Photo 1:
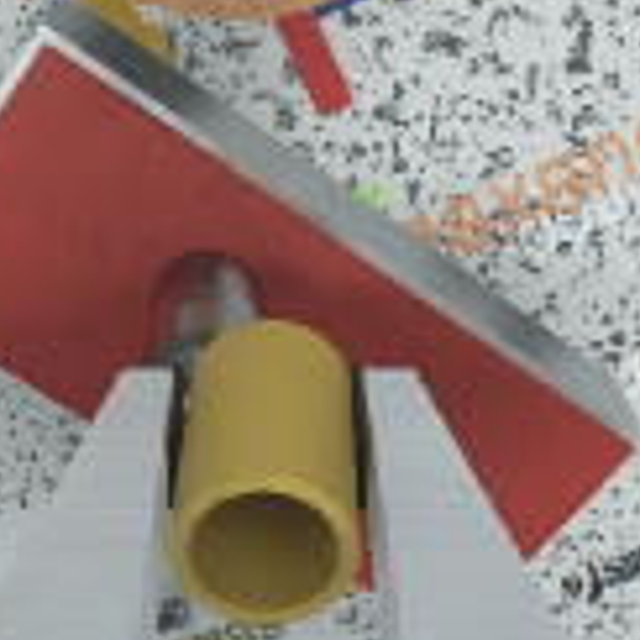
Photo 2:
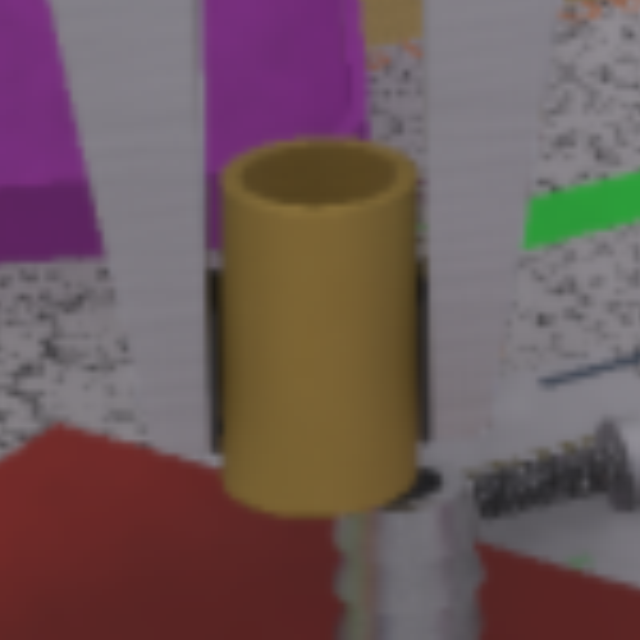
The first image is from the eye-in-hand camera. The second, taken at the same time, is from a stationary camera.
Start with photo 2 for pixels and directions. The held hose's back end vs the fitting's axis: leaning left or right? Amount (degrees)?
Right, 1°
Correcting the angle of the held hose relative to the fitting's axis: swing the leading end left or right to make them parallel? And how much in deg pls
Right, 1°
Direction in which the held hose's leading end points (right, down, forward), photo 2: [-0.04, 0.97, 0.23]
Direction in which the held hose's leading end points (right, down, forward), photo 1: [0.02, -0.42, 0.91]
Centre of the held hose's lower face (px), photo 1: [270, 389]
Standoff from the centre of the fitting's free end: 0.5 mm
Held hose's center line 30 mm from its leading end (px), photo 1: [265, 530]
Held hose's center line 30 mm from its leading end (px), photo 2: [319, 211]
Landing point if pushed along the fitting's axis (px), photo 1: [270, 387]
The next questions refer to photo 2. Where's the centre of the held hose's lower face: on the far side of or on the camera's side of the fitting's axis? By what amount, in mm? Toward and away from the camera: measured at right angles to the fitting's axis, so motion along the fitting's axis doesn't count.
Far side, 1.9 mm
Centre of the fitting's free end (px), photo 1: [200, 374]
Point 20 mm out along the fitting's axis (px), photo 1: [192, 458]
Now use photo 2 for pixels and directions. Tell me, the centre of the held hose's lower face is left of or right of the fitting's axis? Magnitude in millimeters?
Left, 8.9 mm
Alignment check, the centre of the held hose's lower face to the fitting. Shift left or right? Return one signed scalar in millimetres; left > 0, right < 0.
-8.9
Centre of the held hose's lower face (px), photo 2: [320, 475]
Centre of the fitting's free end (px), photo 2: [405, 483]
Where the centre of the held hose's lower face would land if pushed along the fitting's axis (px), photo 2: [320, 479]
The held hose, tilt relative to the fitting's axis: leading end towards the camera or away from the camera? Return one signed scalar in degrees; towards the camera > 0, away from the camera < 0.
2
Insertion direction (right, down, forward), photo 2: [-0.02, 0.97, 0.26]
